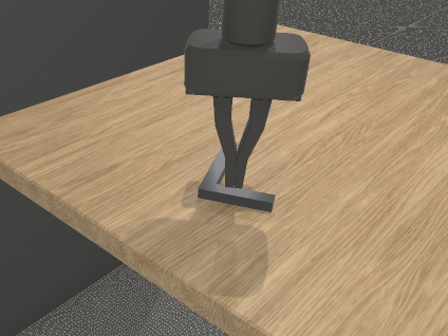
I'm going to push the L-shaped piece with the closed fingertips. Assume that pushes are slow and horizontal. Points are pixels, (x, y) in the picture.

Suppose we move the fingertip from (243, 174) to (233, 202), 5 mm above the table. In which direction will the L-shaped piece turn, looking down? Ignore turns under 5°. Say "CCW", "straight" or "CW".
CW
